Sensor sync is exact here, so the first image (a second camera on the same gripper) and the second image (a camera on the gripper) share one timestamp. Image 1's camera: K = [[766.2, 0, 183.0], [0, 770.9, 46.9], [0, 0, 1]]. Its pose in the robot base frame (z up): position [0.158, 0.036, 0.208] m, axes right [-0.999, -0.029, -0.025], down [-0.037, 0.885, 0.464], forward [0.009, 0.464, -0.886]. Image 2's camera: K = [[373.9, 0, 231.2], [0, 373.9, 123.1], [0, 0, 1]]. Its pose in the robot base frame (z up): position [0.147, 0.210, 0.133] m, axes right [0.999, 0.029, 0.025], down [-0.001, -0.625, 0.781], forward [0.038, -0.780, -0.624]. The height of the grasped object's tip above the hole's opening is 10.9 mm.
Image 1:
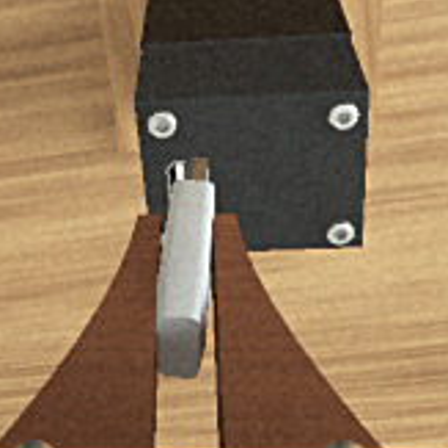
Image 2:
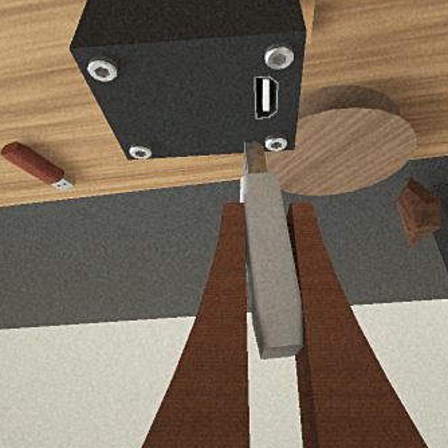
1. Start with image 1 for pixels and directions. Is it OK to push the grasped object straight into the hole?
No. Tilt the grasped object's rear end 3 degrees right, pivoting on its leading end. Twist it 4 degrees counterclockwise, as seen from its rear end. Move the grasped object 3.3 mm left and 9.6 mm away from the camera. Then push it straight in.
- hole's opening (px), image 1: (180, 187)
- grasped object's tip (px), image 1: (196, 184)
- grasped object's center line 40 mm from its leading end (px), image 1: (178, 342)
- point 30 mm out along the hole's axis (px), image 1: (176, 287)
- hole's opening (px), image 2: (266, 98)
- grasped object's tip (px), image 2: (252, 157)
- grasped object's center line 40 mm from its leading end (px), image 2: (279, 345)
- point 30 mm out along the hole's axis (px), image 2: (278, 213)
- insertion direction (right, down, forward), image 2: [-0.02, -0.78, 0.62]
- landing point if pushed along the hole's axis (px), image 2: (250, 123)
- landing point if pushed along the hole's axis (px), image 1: (196, 152)
